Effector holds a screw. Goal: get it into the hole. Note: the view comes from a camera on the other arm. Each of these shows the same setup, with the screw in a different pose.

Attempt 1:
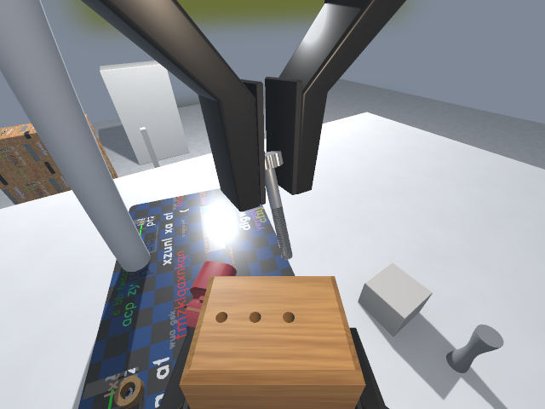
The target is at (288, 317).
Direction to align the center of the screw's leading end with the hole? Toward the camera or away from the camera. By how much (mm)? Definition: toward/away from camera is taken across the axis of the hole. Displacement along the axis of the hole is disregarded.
2.0 mm toward
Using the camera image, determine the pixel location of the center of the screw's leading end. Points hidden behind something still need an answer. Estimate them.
(287, 256)
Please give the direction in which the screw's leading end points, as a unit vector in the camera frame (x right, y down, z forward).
[0.21, 0.92, 0.32]

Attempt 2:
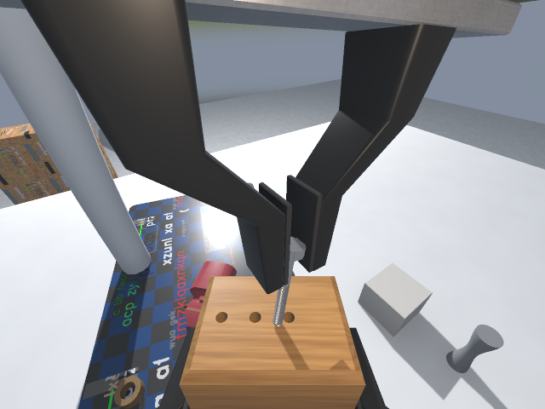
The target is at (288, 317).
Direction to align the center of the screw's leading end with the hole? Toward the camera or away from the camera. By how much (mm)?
2.3 mm away
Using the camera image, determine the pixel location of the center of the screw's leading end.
(277, 321)
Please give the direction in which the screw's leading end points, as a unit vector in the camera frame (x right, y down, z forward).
[-0.13, 0.92, 0.37]

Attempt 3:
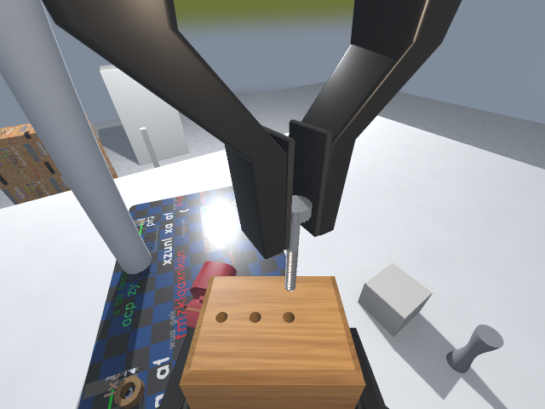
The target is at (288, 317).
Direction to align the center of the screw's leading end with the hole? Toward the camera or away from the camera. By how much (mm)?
0.0 mm
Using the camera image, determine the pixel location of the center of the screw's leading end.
(290, 287)
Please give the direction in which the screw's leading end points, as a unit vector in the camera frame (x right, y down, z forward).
[0.00, 0.85, 0.53]

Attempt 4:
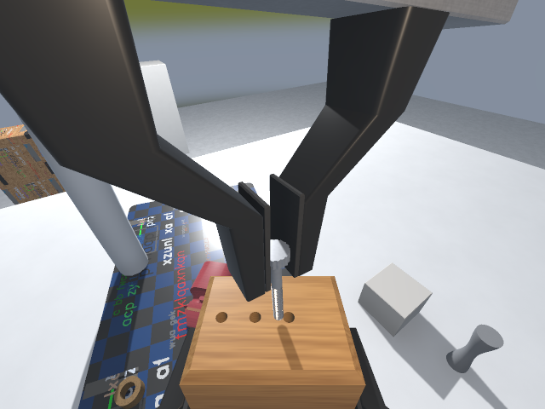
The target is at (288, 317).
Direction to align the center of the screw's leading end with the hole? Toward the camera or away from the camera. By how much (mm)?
1.1 mm away
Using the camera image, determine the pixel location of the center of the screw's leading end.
(278, 315)
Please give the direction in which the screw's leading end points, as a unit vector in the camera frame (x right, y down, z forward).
[0.05, 0.83, 0.55]
